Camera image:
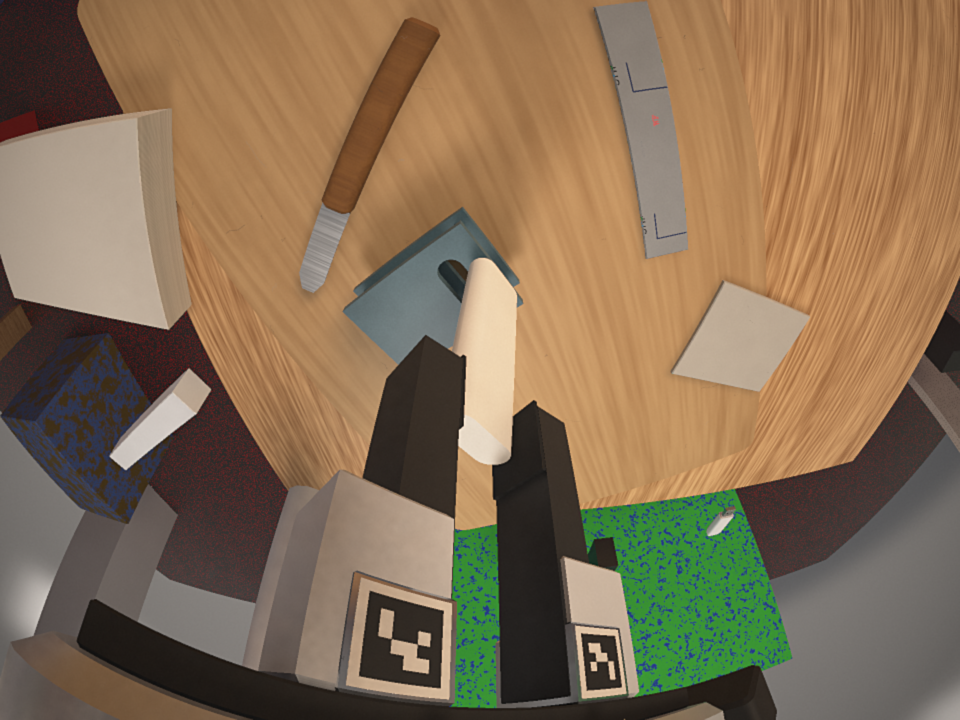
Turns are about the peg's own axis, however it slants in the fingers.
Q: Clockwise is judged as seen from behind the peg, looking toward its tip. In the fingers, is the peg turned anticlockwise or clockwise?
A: clockwise

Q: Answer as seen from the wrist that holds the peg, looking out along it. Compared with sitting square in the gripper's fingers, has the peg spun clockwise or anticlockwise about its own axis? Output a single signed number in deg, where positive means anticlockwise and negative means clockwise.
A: -15

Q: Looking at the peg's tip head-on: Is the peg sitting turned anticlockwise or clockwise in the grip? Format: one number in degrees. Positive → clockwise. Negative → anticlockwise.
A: -15

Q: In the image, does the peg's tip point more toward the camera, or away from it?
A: away
